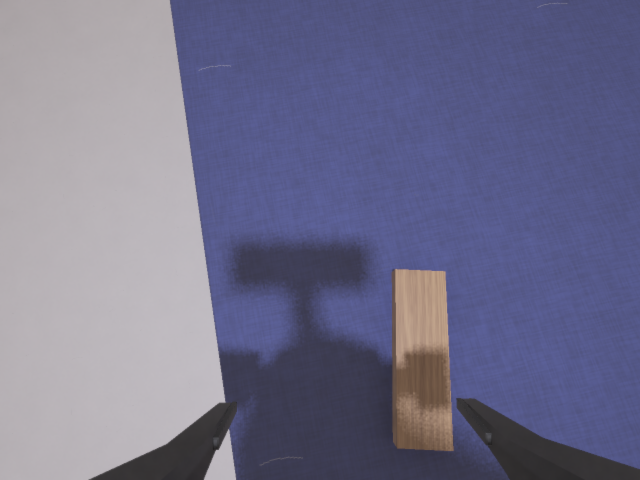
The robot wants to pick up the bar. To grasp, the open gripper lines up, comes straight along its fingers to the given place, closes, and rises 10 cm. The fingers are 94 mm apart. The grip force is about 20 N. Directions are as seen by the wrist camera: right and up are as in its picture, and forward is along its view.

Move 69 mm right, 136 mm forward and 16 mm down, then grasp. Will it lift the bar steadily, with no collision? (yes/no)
yes

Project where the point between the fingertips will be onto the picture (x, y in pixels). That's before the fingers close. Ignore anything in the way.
[417, 345]
